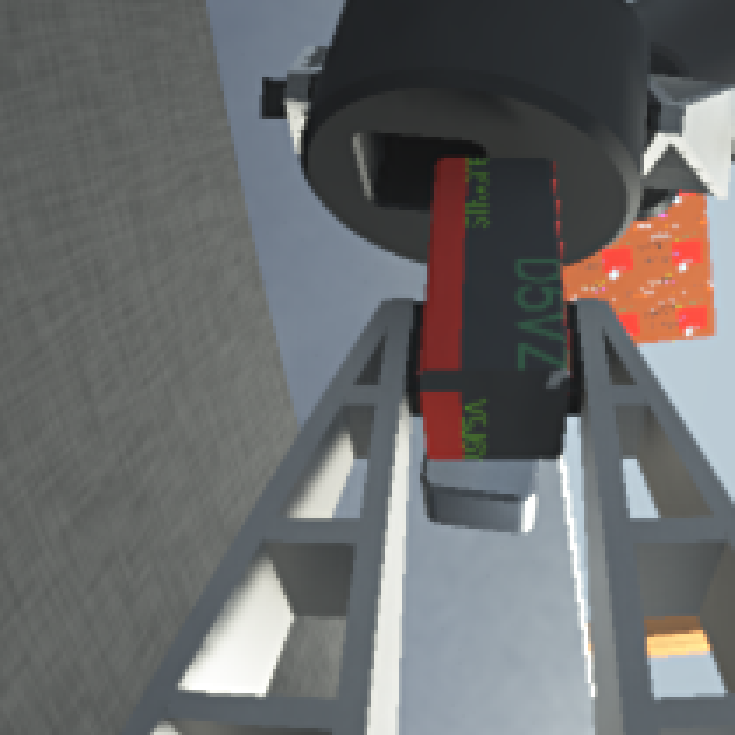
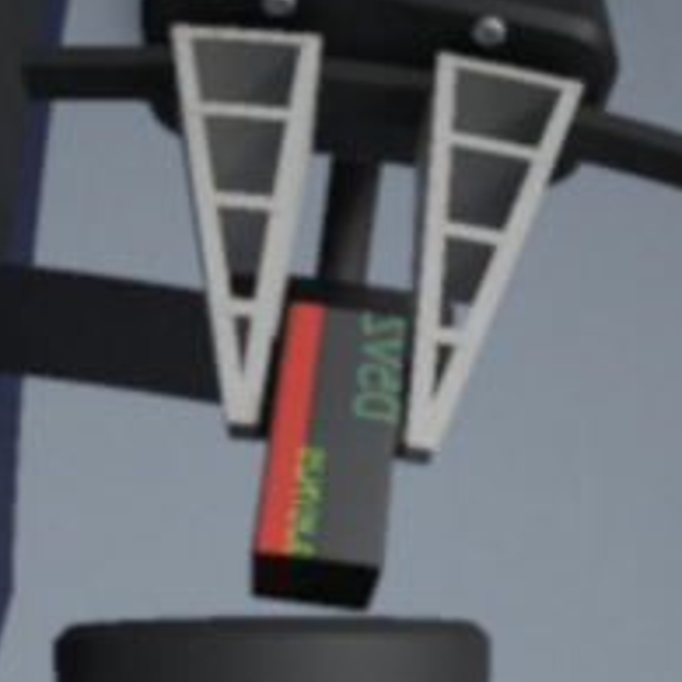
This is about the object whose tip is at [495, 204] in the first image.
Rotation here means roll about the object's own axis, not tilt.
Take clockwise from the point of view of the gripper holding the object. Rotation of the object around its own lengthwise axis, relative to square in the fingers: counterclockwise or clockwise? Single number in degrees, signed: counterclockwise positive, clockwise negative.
0

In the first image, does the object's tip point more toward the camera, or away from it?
away

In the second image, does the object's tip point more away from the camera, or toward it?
toward
